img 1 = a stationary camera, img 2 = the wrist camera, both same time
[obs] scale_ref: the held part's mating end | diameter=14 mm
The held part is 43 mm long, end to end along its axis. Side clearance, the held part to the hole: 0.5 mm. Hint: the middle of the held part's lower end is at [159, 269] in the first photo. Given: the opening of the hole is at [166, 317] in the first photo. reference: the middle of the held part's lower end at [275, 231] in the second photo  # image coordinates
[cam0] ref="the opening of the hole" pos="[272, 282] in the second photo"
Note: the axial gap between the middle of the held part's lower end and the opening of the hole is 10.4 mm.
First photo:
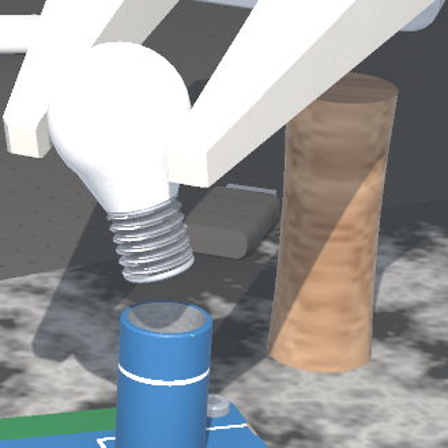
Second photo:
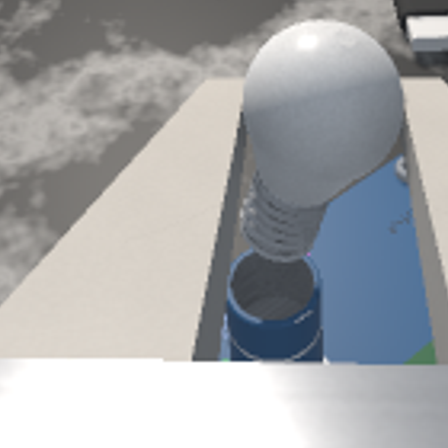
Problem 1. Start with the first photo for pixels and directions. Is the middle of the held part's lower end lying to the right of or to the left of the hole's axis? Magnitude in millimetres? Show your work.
Leading end at [159, 269], hole at [166, 317]
Gap along the axis ≈ 10.4 mm
Pushed straight in, it lands at [156, 321]
Its miss has a component of 9.5 px to the left
Scale that way ≈ 5.33 px/mm
Offset = 9.5 / 5.33 = 1.8 mm
So: 1.8 mm left

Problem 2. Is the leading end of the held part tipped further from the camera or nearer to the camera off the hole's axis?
Nearer

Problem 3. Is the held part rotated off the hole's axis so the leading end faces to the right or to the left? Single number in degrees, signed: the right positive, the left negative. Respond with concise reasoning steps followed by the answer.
Leading end at [159, 269]
30 mm back along its center line: [119, 115]
If it were straight, that would be at [167, 113]
The difference has a component of 48.0 px to the left
At about 5.58 px/mm, that's 48.0 / 5.58 = 8.6 mm
Its upper end leans asin(8.6 / 30) = 17° that way, so its leading end points to the right
So: 17
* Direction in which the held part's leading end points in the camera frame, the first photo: [0.24, 0.91, 0.35]
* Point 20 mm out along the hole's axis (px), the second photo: [267, 204]
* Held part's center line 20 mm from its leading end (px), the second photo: [306, 147]
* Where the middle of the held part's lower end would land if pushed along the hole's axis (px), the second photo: [278, 270]

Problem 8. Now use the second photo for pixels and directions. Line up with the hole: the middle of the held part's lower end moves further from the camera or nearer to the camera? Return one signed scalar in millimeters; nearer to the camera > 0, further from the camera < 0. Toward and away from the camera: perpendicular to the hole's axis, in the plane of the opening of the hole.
2.5
